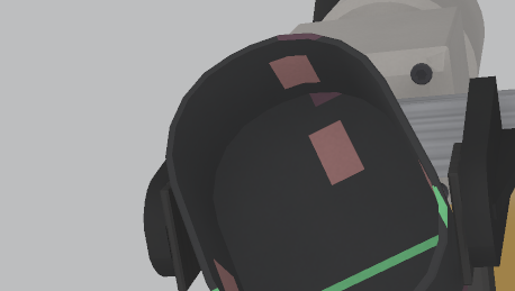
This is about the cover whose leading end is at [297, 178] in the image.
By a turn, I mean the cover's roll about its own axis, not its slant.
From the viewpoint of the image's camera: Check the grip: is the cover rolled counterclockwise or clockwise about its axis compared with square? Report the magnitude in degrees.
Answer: counterclockwise, 24.1°

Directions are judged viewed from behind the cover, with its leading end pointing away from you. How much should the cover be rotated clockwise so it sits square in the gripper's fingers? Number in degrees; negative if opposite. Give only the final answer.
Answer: -24.1

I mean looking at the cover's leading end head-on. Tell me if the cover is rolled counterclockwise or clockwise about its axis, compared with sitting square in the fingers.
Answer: counterclockwise

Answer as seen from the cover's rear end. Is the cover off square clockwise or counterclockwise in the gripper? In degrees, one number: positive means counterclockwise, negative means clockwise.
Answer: -24.1
